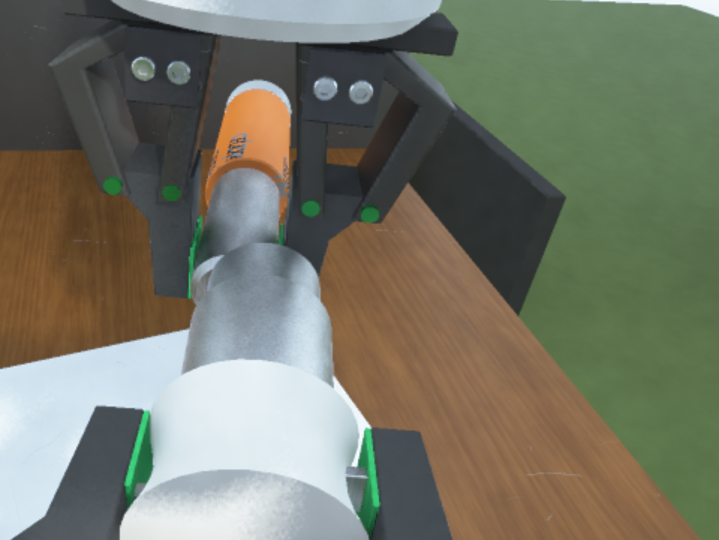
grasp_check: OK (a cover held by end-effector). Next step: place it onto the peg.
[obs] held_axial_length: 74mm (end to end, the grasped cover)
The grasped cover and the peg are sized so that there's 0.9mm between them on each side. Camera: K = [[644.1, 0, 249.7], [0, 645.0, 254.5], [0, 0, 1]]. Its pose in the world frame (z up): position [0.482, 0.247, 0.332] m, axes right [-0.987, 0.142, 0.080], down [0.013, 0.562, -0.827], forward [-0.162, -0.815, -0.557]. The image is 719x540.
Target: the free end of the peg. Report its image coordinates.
x=231, y=294
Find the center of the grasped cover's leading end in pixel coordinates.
x=264, y=289
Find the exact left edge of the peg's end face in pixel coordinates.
x=196, y=290
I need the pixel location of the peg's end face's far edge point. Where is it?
x=229, y=322
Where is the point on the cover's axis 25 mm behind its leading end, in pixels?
x=259, y=352
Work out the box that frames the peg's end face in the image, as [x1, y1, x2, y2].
[196, 265, 267, 322]
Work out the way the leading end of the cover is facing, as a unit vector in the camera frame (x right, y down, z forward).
[0.06, -0.55, 0.83]
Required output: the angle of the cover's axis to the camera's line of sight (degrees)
36°
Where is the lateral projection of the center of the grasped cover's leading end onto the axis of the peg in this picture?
x=231, y=296
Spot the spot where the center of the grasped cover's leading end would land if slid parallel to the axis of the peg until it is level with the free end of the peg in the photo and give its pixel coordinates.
x=264, y=287
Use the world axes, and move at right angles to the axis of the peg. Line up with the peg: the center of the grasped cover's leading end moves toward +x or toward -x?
+x
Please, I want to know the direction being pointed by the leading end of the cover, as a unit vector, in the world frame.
[-0.21, -0.98, 0.00]
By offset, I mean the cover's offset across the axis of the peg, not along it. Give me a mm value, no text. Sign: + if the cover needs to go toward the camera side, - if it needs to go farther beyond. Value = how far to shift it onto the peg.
-4
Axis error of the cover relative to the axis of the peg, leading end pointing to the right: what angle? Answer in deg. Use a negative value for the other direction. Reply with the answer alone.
0
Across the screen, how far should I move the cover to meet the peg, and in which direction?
8 mm to the left
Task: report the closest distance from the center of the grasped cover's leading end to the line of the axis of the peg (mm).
9 mm
